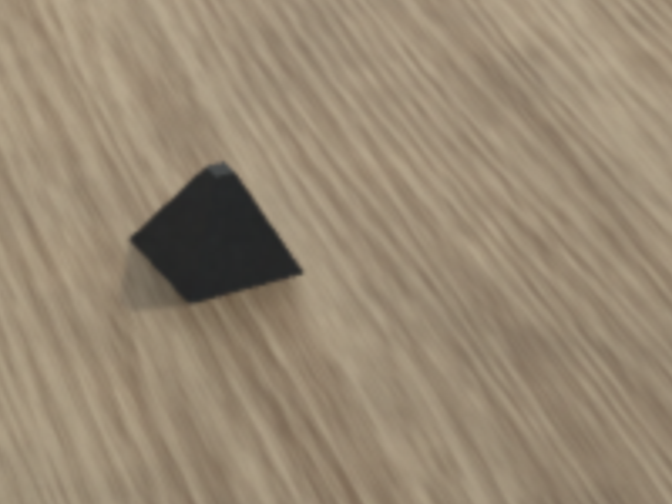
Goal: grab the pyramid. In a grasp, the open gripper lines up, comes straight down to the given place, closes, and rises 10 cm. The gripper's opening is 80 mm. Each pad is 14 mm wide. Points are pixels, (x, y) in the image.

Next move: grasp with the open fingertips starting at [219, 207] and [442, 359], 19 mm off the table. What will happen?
A finger hits the pyramid on the way in.
